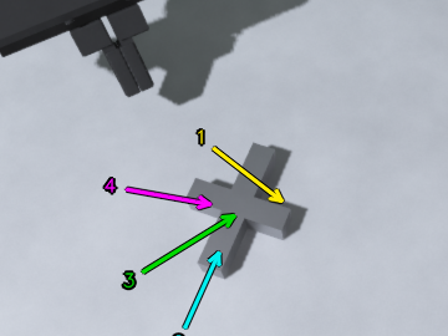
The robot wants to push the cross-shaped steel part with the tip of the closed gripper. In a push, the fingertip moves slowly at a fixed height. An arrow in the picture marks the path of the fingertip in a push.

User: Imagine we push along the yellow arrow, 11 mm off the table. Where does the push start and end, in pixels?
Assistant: From [214, 148] to [281, 200]

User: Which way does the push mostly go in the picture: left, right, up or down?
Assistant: right

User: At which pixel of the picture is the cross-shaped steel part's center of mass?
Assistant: [239, 209]

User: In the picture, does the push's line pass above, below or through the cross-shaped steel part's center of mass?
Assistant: Above it

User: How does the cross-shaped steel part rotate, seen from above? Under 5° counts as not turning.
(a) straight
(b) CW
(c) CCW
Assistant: b
